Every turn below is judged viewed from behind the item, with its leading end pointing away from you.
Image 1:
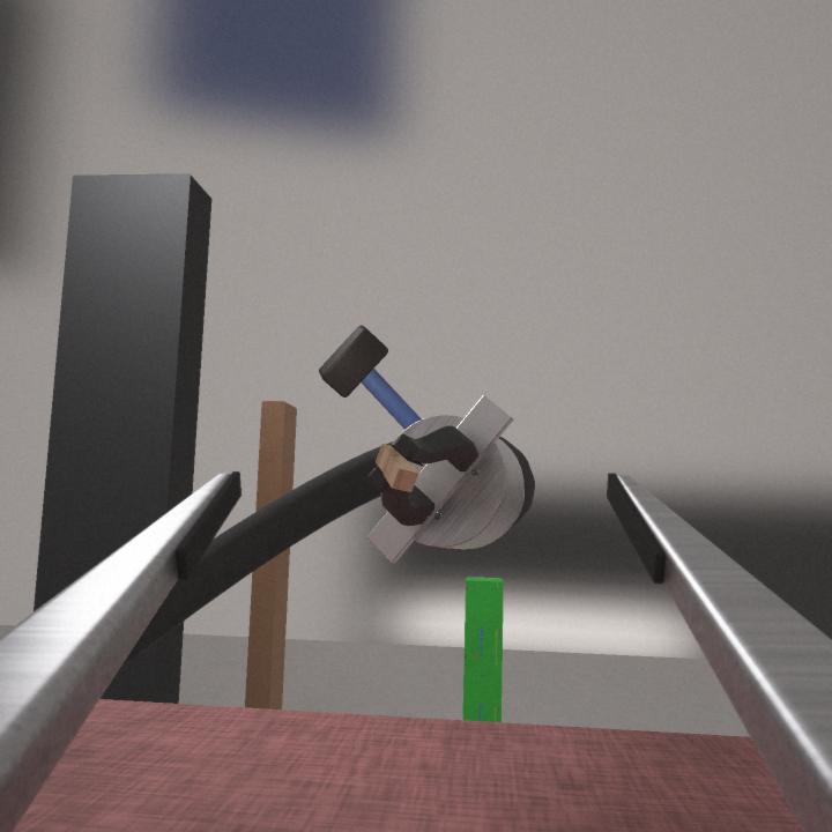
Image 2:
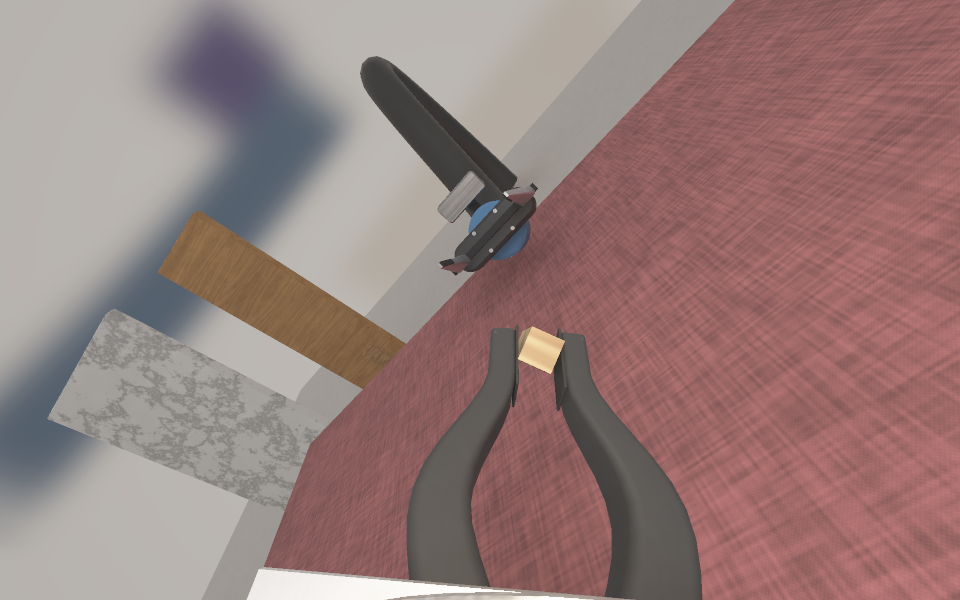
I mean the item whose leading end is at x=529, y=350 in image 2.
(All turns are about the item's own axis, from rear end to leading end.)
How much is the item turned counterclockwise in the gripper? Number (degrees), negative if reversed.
-20
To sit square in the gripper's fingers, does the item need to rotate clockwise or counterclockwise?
Counterclockwise
